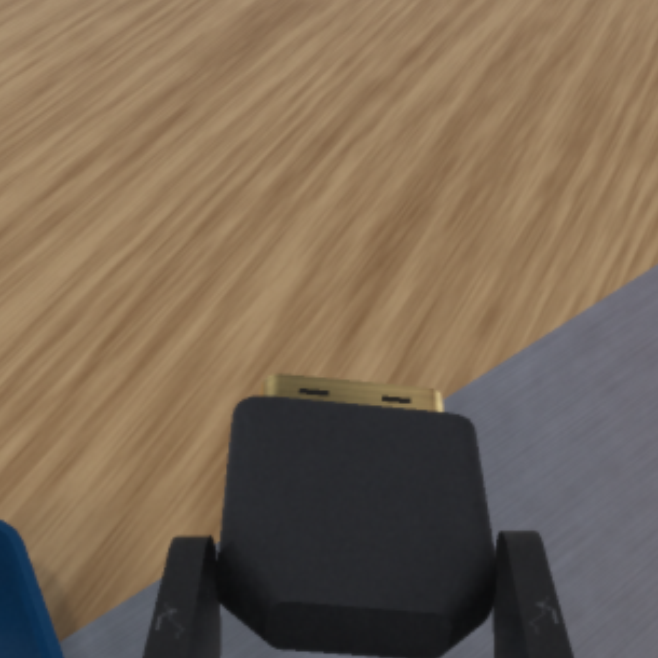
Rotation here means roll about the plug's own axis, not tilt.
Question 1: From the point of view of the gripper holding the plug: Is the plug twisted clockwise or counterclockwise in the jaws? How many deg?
8.2° clockwise
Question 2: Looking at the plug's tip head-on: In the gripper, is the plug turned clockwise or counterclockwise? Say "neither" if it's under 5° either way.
Counterclockwise
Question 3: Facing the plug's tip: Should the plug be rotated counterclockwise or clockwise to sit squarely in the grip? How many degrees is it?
8.2° clockwise
